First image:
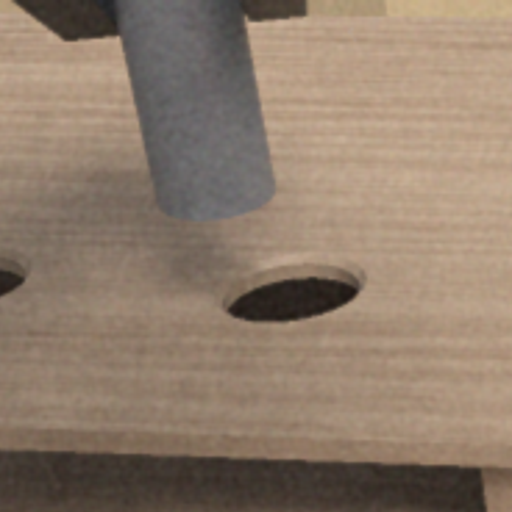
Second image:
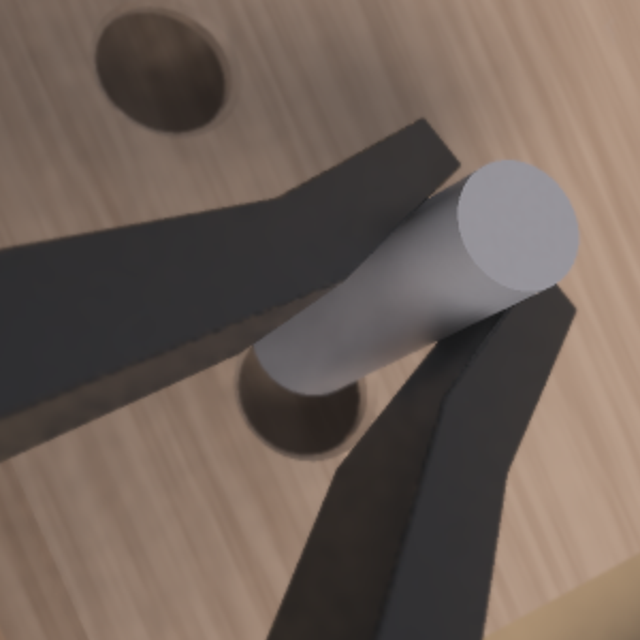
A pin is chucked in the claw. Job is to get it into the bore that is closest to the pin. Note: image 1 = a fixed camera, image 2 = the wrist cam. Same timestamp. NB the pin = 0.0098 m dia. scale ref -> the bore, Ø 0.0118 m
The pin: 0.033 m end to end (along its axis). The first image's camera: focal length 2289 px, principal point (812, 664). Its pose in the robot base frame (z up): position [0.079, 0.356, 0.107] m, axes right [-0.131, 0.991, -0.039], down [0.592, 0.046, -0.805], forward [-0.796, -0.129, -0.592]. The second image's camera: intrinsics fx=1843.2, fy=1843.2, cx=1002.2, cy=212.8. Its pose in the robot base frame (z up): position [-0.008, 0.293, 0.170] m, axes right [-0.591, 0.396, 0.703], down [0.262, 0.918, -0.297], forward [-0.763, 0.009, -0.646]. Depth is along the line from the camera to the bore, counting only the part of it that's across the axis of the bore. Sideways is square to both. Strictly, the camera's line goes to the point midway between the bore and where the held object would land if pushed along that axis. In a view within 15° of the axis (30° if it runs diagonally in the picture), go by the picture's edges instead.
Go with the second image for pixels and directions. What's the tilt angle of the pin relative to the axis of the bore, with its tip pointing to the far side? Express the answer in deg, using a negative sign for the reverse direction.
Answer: 0.2
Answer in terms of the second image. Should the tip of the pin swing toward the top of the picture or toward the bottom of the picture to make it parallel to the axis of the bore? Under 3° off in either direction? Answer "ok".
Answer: ok
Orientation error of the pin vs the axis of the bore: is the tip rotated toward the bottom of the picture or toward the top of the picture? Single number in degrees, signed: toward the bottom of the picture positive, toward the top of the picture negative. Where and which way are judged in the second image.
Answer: -0.4
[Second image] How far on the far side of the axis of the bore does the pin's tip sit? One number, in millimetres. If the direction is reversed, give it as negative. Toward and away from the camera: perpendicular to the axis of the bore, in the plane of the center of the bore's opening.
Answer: -3.2
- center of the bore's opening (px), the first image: (290, 287)
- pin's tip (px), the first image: (216, 195)
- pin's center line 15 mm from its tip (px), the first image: (181, 20)
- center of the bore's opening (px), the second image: (307, 387)
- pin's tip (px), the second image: (310, 337)
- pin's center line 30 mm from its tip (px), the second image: (500, 235)
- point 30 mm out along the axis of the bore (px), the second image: (485, 296)
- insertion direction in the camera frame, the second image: [-0.70, 0.30, 0.65]
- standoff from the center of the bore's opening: 10.3 mm
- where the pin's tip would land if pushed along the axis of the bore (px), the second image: (255, 367)
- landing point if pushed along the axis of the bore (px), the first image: (240, 305)
